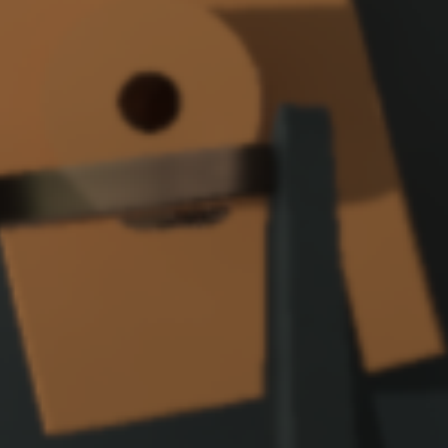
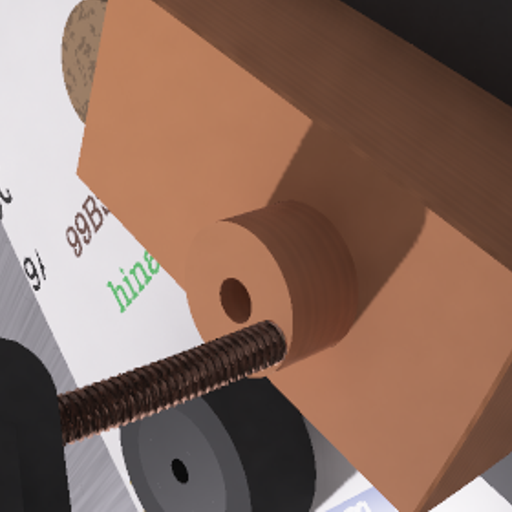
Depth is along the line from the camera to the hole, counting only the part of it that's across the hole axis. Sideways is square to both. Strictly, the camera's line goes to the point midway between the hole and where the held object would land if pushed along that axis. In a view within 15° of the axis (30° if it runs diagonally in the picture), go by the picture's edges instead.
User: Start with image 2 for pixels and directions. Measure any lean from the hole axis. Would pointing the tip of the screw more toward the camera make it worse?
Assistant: Yes

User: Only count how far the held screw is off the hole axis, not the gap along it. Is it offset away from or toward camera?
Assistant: Toward

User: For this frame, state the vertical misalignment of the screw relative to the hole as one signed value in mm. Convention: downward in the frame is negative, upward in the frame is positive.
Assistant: -5.7 mm

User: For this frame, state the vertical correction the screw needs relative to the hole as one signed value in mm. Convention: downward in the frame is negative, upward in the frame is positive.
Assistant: +5.7 mm
